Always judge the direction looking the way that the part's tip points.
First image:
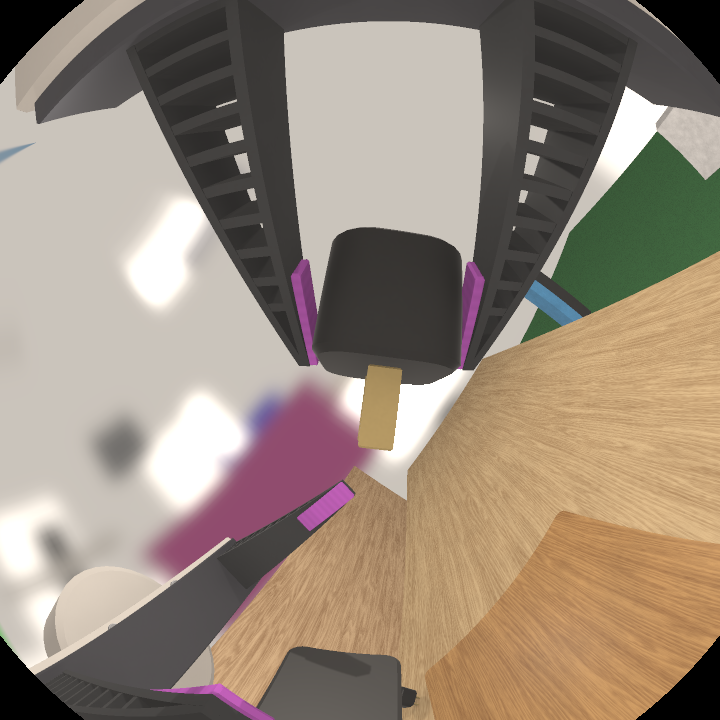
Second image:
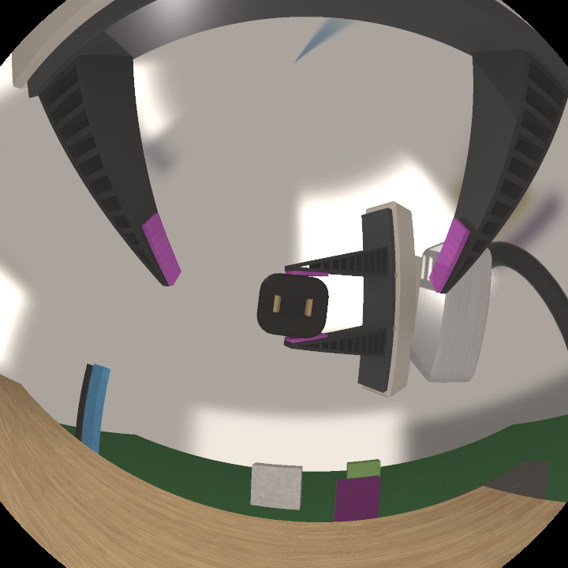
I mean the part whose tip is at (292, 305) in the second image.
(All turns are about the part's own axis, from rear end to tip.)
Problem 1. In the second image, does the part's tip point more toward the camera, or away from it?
Toward
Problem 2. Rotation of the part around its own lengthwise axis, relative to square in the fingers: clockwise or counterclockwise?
Counterclockwise
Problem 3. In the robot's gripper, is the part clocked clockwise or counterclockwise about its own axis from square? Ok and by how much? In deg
Counterclockwise, 6°
